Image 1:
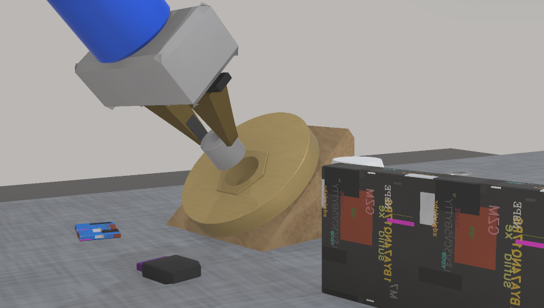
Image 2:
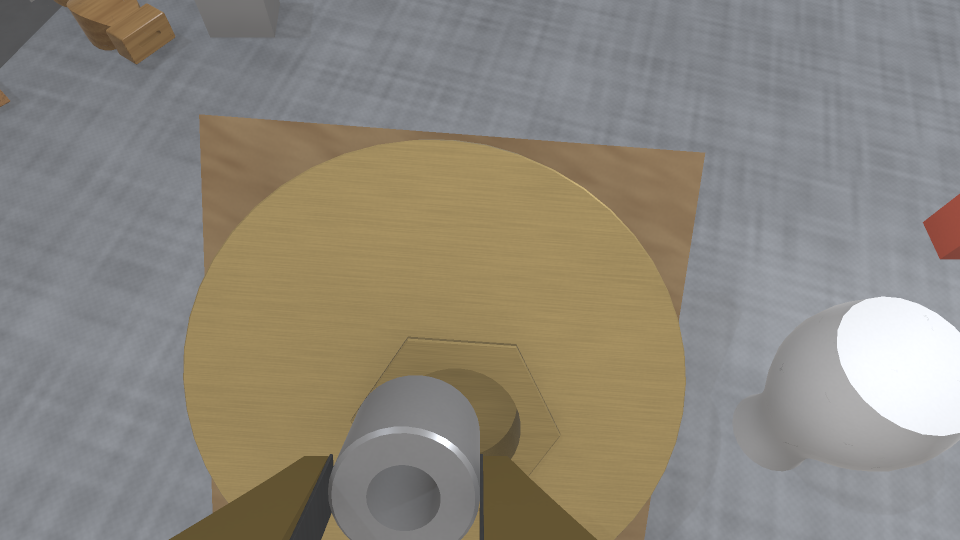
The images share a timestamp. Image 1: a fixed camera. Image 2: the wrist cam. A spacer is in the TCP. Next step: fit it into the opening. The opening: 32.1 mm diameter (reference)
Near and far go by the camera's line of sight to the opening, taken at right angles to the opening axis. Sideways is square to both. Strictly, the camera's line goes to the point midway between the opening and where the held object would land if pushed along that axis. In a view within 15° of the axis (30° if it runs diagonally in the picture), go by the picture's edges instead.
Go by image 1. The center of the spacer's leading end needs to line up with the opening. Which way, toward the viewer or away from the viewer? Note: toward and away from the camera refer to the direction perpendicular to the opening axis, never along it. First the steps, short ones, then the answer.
Image 1: leading end at (230, 157), opening at (241, 171)
Image 2: leading end at (417, 433), opening at (455, 429)
Let g be the gap along the axis, d the offset away from image 1's camera, and s the offset to the right in image 1
s ≈ -0.1 mm
In image 1 it looks 14.3 mm out along the axis: 0.85 g + 0.53 d = 14.3
In image 2 it looks -8.7 mm across the axis (right is positive): -0.9 d + 0.43 s = -8.7
Solving: g = 10.8 mm, d = 9.6 mm
Final answer: toward
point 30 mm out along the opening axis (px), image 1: (221, 145)
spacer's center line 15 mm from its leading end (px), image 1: (220, 144)
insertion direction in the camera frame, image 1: [0.50, 0.68, 0.54]
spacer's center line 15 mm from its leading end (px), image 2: (409, 471)
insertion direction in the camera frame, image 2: [0.00, -0.23, 0.97]
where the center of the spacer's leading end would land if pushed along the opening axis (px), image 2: (421, 411)
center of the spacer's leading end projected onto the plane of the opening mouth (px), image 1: (237, 166)
